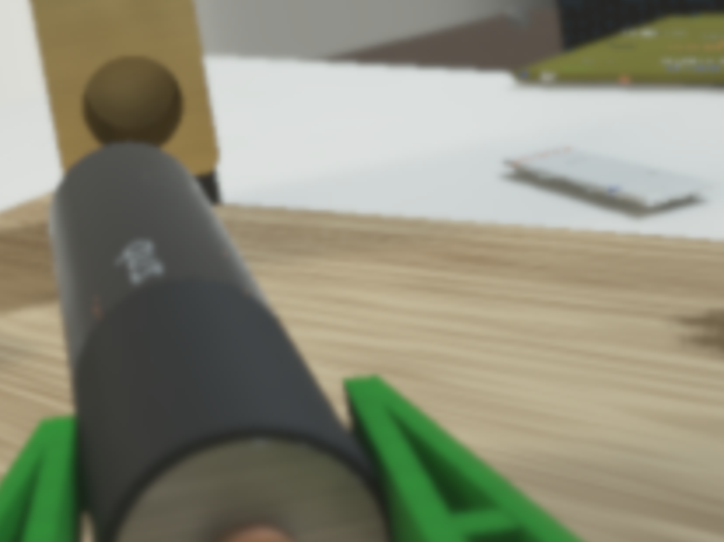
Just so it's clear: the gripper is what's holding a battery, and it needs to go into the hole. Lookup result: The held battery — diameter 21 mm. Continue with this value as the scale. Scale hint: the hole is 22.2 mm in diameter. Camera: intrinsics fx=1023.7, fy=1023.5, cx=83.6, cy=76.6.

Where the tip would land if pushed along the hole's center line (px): [121, 112]
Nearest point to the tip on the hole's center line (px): [145, 206]
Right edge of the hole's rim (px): [183, 106]

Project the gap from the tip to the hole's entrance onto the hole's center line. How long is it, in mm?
Unclear from nearly end-on: roughly 78 to 102 mm. A side view would settle it.

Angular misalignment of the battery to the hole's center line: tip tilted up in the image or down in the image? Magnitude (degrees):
Up, 5°

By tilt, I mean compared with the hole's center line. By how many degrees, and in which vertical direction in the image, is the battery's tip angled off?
5° up
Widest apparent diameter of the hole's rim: 102 px
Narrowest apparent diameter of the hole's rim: 100 px

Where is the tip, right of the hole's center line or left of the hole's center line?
Left
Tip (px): [126, 216]
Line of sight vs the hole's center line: 9°
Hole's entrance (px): [132, 105]
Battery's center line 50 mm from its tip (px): [195, 412]

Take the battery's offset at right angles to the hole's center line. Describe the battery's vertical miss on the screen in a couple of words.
Too far down
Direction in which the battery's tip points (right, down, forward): [-0.08, -0.21, 0.98]
